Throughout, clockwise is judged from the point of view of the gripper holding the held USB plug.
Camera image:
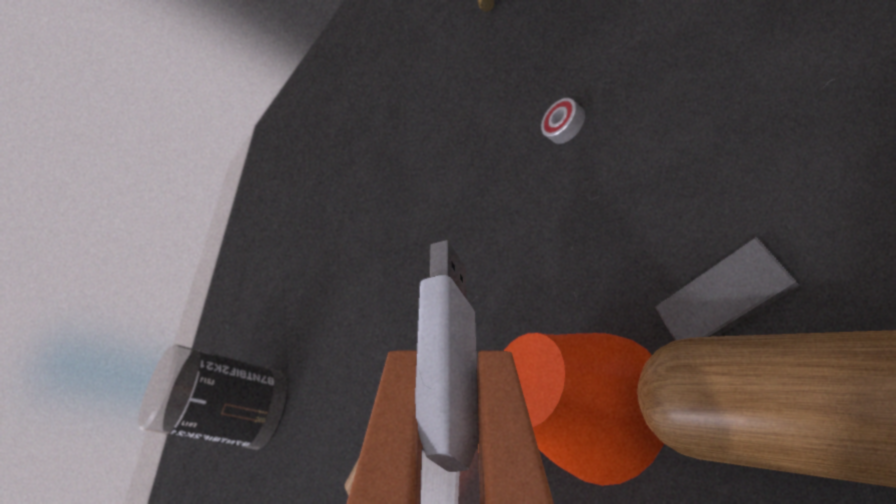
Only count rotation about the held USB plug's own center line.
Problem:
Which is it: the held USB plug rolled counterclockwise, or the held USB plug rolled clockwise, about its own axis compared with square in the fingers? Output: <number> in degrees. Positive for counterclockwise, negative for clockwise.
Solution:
23
